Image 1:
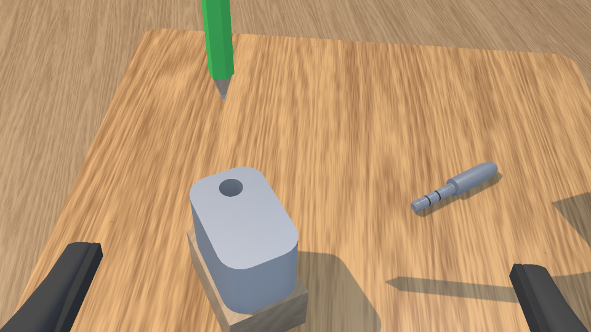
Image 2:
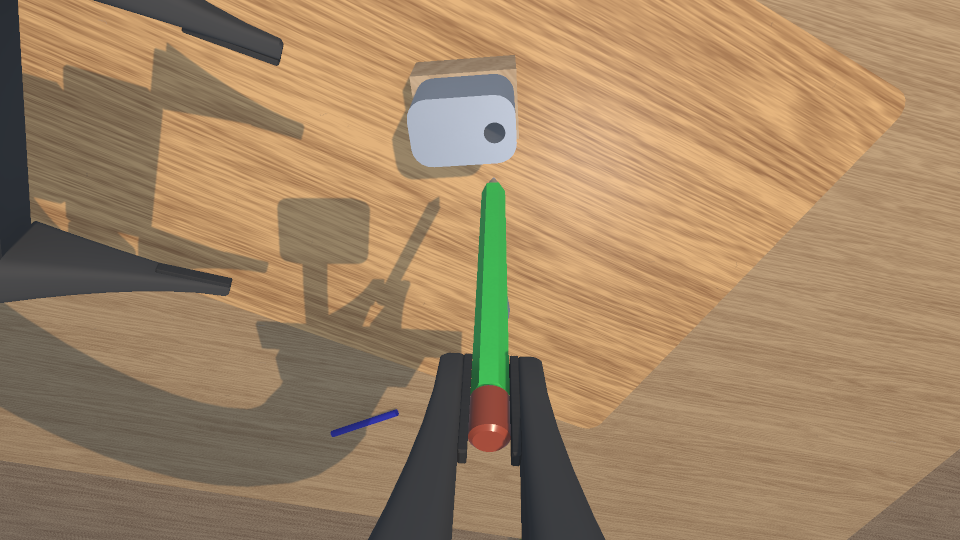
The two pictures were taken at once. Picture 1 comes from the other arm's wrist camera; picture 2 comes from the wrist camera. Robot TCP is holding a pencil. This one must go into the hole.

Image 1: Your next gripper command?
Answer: It's lined up and straight, so push it straight in.
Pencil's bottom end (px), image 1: (223, 98)
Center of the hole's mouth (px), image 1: (231, 187)
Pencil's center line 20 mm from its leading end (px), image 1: (219, 53)
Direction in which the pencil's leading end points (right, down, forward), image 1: [-0.03, 0.69, 0.72]
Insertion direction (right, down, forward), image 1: [-0.03, 0.69, 0.72]
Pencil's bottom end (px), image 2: (493, 178)
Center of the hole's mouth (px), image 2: (494, 133)
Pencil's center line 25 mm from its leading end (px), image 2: (493, 208)
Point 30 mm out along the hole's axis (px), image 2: (494, 158)
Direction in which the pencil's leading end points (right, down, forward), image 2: [0.03, -0.58, 0.81]
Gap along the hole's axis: 50 mm
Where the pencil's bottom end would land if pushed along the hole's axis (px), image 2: (494, 132)
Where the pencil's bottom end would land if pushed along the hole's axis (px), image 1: (230, 187)
